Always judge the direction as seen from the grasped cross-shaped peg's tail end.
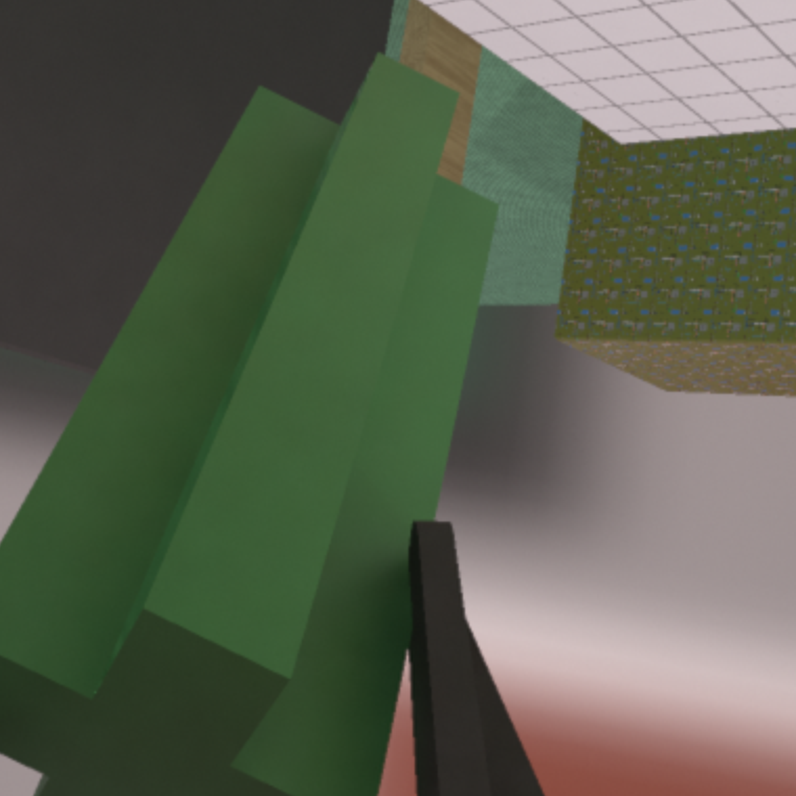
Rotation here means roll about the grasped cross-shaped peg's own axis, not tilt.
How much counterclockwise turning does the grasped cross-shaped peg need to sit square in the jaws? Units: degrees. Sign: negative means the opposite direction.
22
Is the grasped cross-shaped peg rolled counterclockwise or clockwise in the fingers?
clockwise
